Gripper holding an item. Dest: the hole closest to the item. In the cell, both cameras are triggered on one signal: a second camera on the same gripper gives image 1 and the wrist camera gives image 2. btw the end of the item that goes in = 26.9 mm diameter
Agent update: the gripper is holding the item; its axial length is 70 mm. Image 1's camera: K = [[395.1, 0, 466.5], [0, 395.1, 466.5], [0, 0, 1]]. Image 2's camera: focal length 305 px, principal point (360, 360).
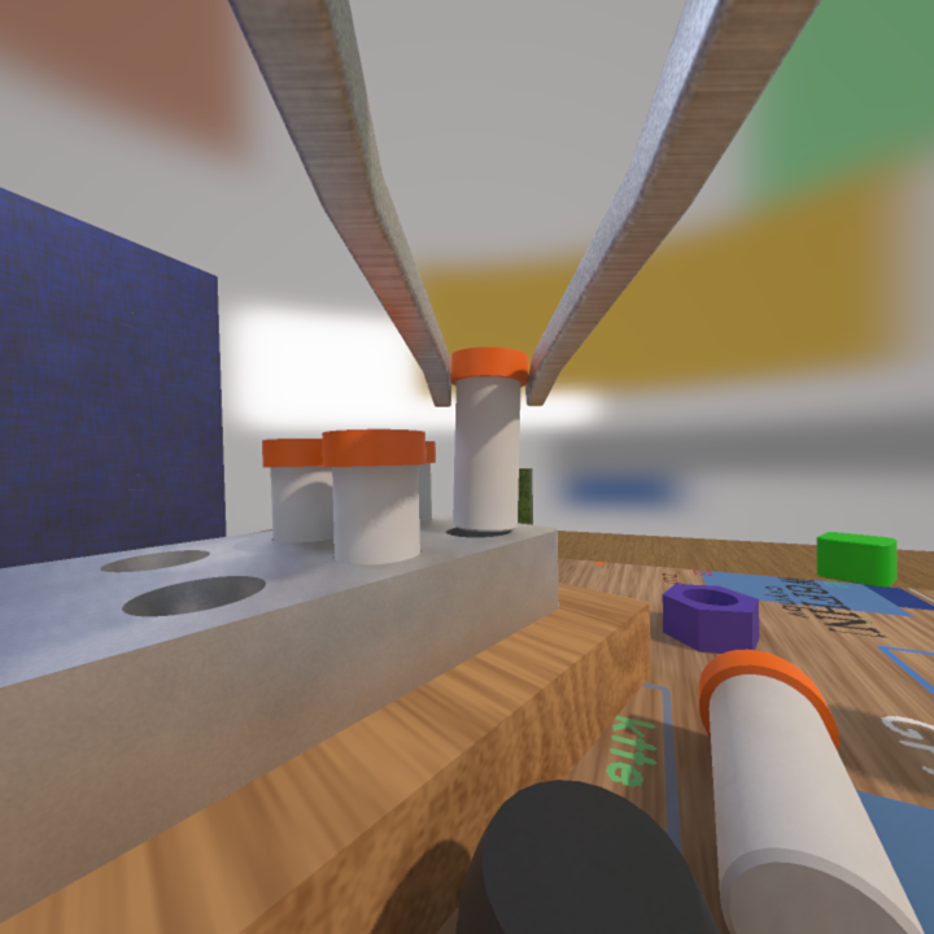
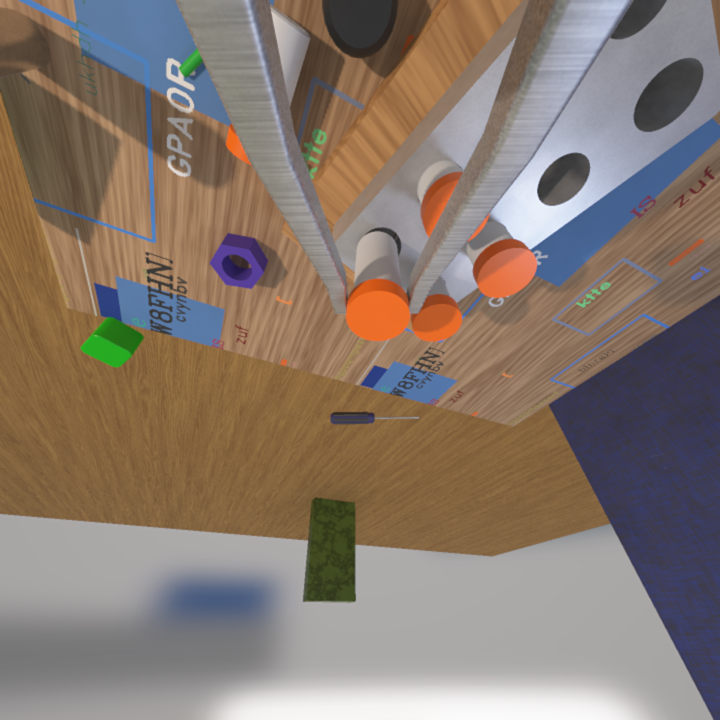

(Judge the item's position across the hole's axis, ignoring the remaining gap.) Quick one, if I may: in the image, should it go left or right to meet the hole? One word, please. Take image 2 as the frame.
right
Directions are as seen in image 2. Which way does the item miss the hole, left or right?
left
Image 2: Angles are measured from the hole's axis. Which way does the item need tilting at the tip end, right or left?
Left
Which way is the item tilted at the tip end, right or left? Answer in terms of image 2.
Right
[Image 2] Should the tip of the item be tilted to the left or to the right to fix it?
The tip should be tilted to the left.
